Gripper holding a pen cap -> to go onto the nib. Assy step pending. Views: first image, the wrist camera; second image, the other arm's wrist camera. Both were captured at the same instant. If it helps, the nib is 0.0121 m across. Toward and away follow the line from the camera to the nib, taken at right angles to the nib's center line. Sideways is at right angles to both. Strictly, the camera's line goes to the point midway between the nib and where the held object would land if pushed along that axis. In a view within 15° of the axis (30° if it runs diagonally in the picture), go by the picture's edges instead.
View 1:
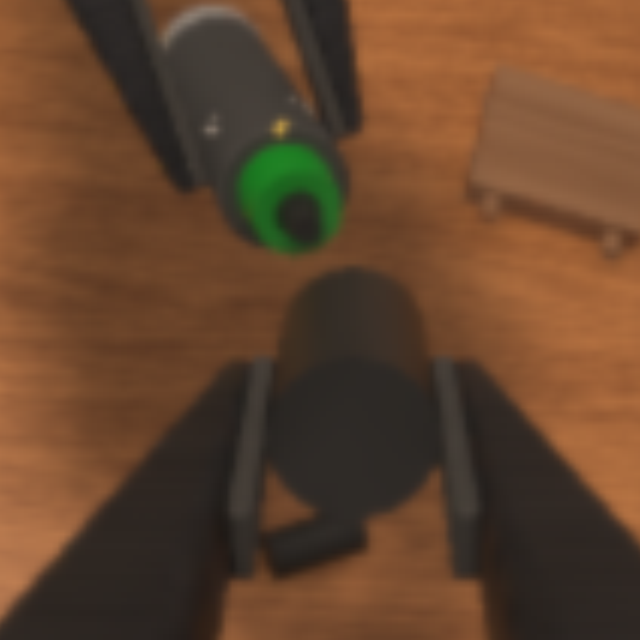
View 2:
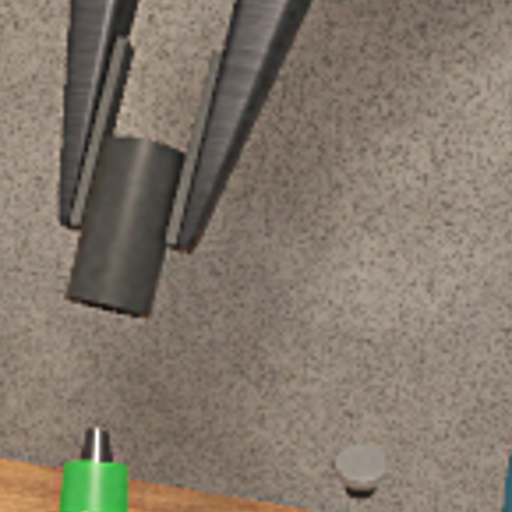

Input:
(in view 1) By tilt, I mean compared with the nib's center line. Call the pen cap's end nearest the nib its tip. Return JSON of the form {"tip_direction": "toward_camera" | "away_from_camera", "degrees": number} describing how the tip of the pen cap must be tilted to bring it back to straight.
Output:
{"tip_direction": "toward_camera", "degrees": 12.7}
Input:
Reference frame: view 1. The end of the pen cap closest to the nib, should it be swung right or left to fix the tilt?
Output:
It should be swung left.
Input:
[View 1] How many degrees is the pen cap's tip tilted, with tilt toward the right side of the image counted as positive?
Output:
8.4°
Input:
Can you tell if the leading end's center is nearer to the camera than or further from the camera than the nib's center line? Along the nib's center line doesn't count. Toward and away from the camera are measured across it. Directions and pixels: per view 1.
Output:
Further
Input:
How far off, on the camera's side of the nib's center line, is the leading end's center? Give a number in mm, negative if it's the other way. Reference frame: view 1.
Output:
-3.2
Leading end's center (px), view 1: (353, 336)
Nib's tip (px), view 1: (308, 231)
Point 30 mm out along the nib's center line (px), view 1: (368, 338)
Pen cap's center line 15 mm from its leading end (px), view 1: (353, 383)
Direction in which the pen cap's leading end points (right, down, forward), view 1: [-0.01, -0.38, 0.93]
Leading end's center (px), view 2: (106, 308)
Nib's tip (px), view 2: (97, 430)
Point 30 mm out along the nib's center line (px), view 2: (105, 261)
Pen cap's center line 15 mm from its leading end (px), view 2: (126, 227)
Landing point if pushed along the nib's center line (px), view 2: (101, 433)
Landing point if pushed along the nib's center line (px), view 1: (310, 257)
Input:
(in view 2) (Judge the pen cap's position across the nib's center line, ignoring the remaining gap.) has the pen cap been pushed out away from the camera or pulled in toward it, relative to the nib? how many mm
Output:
pushed out away from the camera, 3.3 mm
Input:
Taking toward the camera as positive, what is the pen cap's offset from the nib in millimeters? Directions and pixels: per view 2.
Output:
-3.3 mm
